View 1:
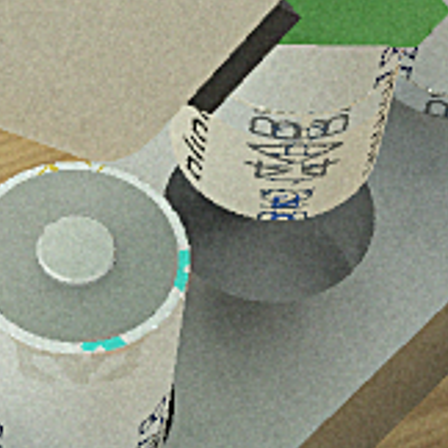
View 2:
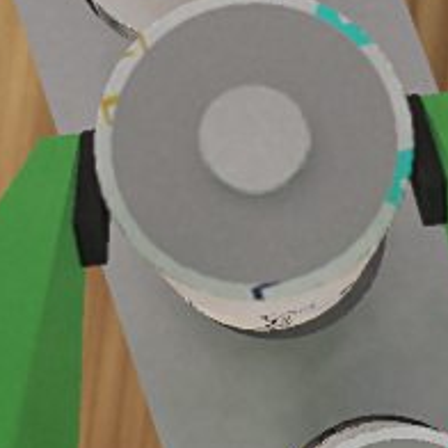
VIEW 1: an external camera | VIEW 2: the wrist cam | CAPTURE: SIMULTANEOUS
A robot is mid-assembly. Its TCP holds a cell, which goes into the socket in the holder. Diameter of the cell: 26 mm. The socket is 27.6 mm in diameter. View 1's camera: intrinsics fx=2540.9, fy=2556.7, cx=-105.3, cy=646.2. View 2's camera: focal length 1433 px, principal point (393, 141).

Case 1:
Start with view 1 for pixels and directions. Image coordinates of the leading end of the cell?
(274, 135)
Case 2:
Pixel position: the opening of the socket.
(268, 211)
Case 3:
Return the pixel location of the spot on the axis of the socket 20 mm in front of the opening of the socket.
(287, 116)
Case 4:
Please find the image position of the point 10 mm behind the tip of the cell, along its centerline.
(283, 84)
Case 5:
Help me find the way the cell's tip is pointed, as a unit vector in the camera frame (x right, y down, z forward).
[0.02, 0.43, 0.90]
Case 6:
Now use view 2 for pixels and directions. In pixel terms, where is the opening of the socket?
(277, 229)
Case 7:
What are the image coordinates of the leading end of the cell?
(263, 217)
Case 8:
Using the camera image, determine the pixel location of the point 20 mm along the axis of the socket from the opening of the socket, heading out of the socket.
(276, 208)
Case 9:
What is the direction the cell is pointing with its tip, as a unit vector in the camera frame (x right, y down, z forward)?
[-0.07, 0.18, 0.98]
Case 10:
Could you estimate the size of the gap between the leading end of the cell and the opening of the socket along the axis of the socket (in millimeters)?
15
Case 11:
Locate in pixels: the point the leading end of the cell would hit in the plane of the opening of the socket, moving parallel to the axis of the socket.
(265, 232)
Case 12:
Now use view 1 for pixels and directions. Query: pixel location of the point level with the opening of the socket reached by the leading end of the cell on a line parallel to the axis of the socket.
(260, 204)
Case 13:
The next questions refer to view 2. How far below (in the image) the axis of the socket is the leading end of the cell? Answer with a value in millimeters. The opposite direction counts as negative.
0
